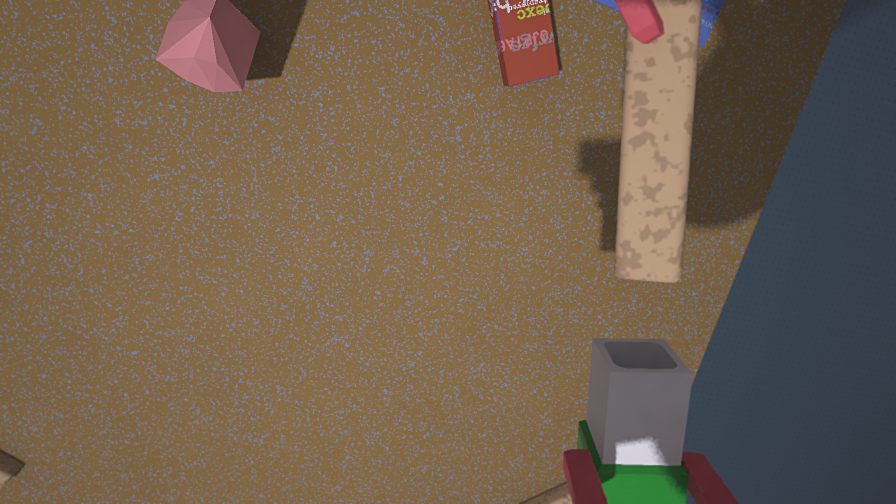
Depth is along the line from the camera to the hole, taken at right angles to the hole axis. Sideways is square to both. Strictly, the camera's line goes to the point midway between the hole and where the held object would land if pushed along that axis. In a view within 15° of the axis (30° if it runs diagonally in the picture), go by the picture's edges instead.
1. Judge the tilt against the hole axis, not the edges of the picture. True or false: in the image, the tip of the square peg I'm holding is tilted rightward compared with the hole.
True

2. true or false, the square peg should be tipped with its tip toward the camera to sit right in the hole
false

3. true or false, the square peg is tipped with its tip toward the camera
true
